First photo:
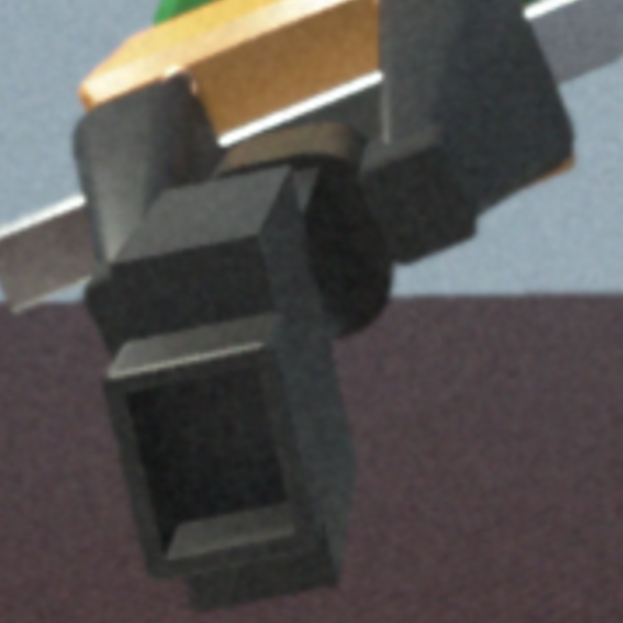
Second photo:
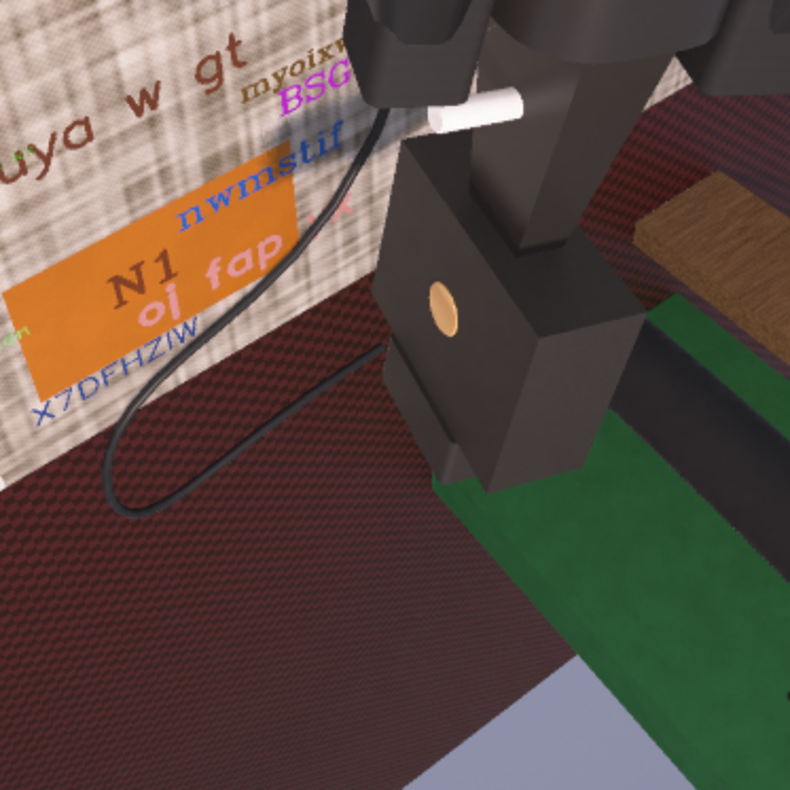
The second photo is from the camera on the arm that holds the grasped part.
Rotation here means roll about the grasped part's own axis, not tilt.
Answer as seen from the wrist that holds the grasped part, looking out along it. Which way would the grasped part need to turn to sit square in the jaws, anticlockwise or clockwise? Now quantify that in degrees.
Clockwise, 11°
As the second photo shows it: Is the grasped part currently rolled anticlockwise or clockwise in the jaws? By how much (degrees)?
Anticlockwise, 11°
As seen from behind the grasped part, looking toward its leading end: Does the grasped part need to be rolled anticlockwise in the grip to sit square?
No
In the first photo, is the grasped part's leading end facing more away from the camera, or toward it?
Toward
